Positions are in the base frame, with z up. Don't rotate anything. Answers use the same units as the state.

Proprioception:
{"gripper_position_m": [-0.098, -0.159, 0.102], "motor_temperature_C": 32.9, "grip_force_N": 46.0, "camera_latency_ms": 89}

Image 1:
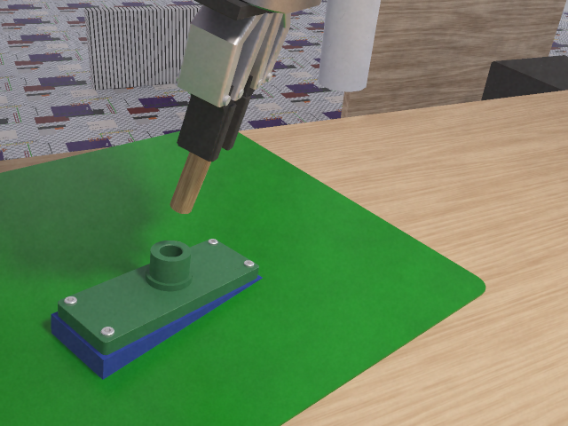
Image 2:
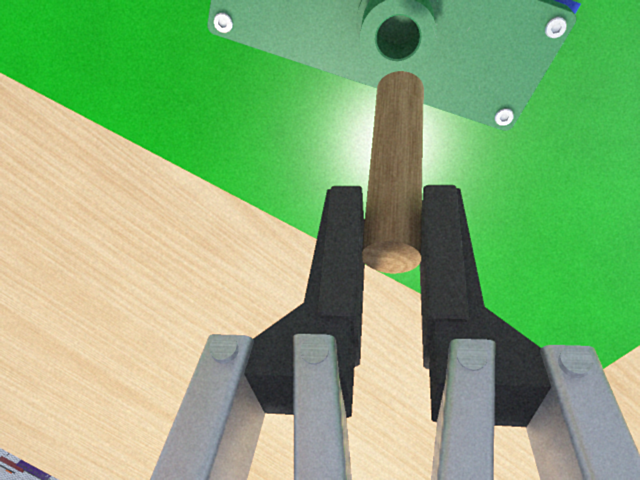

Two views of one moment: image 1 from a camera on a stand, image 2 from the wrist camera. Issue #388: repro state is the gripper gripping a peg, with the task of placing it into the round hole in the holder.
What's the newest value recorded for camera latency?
89 ms
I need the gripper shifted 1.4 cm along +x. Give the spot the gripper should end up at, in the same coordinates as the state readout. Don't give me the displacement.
[-0.084, -0.159, 0.102]
